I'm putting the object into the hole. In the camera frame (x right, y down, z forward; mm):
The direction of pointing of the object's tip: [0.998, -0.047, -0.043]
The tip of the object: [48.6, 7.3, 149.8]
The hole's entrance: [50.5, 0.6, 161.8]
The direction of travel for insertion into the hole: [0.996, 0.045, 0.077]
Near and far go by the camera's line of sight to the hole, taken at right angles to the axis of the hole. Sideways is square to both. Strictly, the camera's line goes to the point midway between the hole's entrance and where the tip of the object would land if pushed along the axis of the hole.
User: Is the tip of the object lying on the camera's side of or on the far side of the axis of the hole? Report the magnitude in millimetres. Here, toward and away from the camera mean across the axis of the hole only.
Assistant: camera's side, 11.8 mm
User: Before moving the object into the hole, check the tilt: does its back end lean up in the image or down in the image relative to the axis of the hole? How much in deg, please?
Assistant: down, 5 deg
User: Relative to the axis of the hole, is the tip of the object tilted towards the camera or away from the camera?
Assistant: towards
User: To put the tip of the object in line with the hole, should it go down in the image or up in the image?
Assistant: up
